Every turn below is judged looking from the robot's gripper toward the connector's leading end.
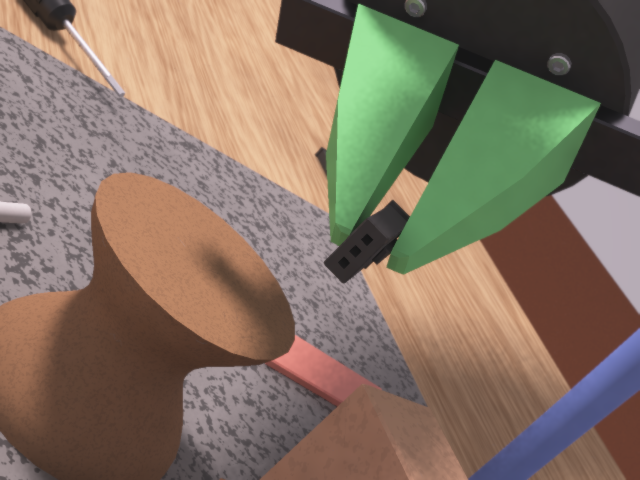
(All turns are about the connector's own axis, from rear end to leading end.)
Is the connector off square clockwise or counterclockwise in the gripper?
Counterclockwise
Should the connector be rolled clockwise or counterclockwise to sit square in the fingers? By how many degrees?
22 degrees clockwise
